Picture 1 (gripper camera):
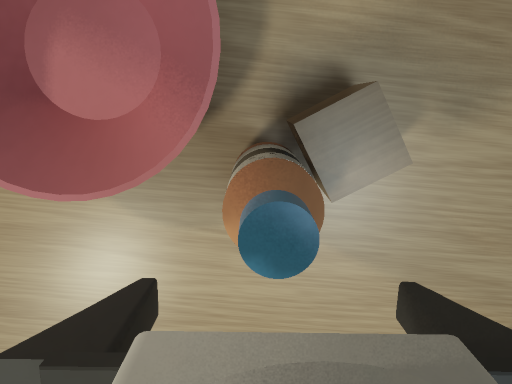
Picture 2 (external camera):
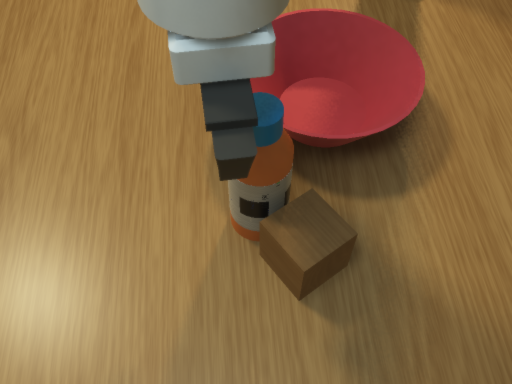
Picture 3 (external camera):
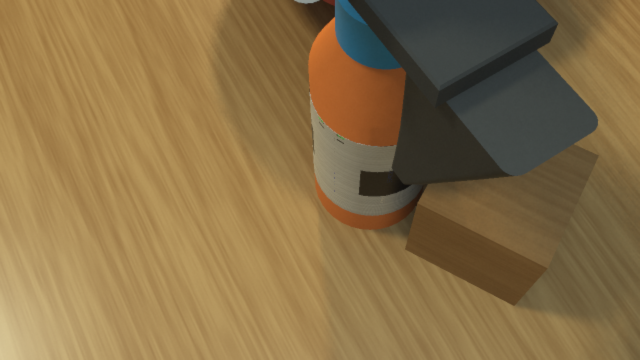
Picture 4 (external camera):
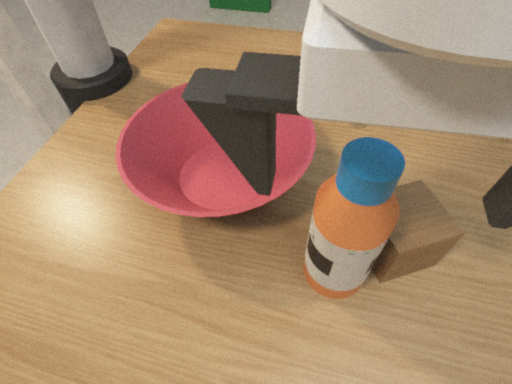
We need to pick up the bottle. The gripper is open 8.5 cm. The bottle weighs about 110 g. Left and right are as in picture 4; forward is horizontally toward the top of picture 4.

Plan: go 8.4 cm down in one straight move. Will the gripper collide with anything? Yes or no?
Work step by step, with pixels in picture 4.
Path of the gripper's tip: [374, 197] to [340, 278]
Height above the table: 11.7 cm to 3.4 cm
After 4.8 cm, the body of the gripper hits the bottle at [371, 182].
Answer: Yes
